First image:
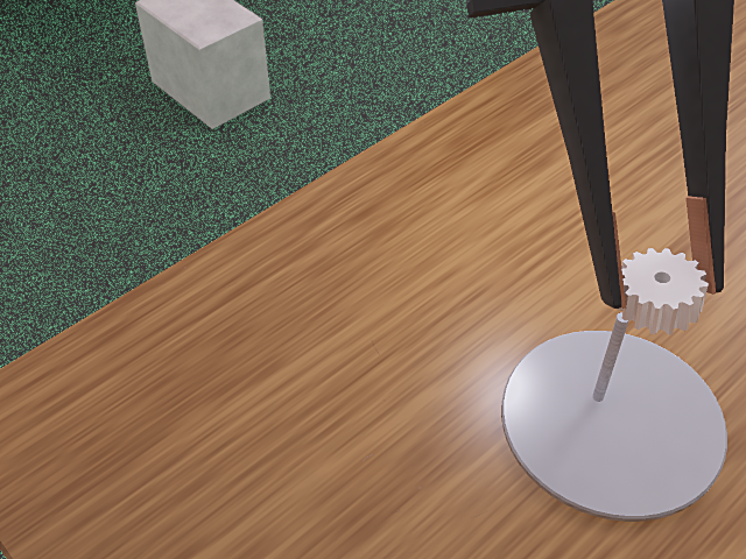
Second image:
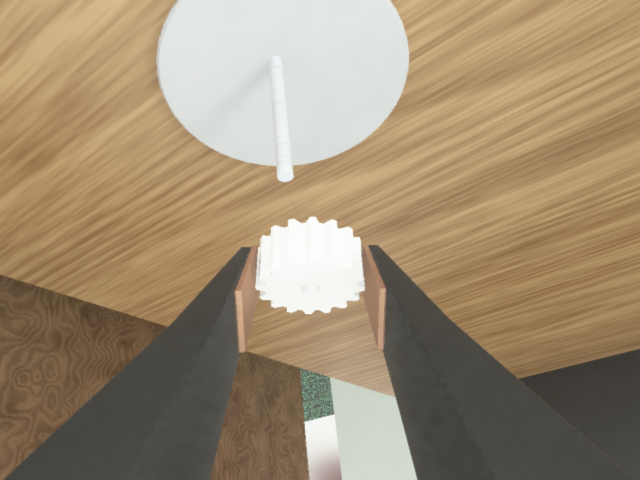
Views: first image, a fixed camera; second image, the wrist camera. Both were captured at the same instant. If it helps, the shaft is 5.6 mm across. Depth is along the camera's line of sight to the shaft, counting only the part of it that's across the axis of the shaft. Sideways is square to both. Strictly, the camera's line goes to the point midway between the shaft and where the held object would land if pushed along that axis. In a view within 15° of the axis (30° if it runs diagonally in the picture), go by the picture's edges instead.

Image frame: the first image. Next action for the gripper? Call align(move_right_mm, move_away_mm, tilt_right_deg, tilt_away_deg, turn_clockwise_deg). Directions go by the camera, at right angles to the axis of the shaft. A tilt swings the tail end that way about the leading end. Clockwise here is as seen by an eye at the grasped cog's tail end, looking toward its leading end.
align(-11.8, 7.1, 6, -1, 0)
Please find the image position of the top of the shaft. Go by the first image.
(623, 317)
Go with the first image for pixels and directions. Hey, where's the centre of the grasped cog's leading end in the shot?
(657, 303)
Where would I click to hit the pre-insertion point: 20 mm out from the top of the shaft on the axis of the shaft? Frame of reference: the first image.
(632, 287)
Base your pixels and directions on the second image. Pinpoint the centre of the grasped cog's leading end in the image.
(310, 249)
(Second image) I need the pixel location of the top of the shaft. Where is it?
(285, 176)
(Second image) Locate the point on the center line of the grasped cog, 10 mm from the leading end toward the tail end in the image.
(310, 274)
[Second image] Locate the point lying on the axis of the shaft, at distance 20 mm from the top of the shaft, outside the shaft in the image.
(289, 224)
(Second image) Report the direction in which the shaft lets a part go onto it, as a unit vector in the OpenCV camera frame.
[-0.11, -0.84, 0.53]
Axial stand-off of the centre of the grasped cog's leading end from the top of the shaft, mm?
23 mm
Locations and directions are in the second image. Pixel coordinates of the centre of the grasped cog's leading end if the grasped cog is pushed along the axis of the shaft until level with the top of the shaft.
(304, 196)
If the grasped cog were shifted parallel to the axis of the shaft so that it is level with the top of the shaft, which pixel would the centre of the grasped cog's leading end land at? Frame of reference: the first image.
(645, 337)
